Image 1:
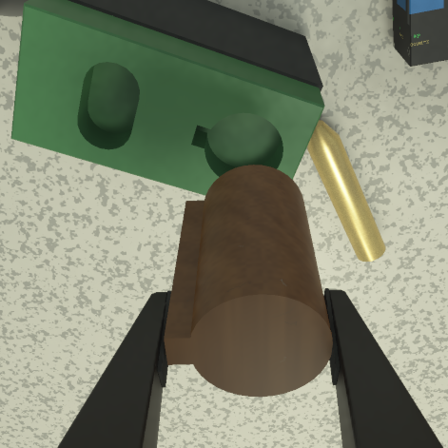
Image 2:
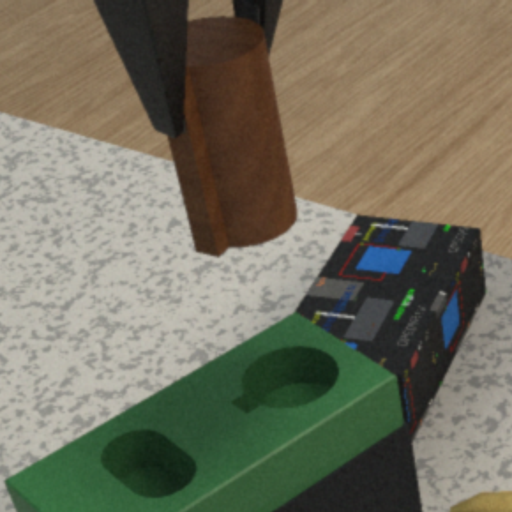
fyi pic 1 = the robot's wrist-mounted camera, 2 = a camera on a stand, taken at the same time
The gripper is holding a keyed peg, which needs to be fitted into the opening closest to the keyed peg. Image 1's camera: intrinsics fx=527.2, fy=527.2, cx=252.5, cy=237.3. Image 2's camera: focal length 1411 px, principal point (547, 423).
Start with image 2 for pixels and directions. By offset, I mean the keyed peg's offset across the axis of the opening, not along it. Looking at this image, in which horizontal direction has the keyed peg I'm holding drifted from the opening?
To the left.

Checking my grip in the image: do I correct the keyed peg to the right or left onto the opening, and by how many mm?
Right, 3.2 mm

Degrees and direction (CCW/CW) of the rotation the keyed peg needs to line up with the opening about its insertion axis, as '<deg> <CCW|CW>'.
20 CW

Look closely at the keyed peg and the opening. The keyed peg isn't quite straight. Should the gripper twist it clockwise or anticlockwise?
clockwise

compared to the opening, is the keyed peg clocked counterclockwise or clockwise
counterclockwise

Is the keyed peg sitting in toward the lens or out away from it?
out

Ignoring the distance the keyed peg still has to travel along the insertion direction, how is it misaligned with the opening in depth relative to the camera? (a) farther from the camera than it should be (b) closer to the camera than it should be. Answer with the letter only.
a

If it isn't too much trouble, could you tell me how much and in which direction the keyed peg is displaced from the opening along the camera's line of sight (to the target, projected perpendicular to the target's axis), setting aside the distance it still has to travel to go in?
8.0 mm away from the camera
